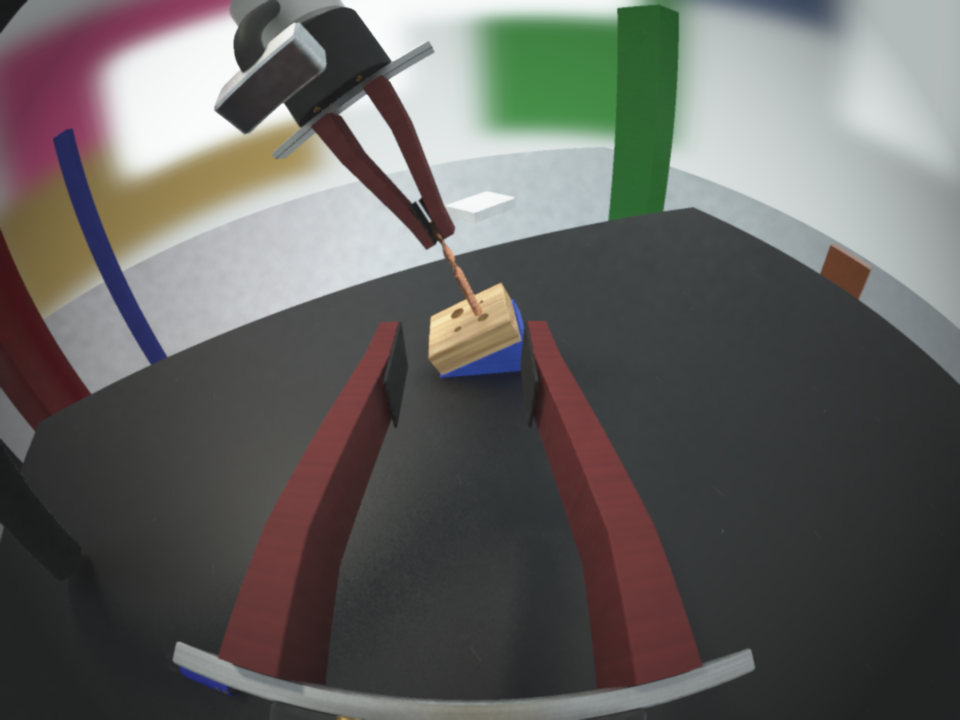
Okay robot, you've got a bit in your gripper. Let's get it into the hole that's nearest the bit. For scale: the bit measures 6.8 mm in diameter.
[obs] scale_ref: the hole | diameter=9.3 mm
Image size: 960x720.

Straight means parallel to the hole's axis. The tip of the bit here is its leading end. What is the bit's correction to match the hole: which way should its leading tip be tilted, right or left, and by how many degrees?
Right, 5 degrees
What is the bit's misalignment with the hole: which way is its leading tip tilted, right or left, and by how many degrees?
Left, 5 degrees
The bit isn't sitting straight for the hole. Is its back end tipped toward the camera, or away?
Away
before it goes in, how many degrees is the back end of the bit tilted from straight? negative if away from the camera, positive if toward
-8°
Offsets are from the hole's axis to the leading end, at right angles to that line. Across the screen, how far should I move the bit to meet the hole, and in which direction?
1.4 mm to the right
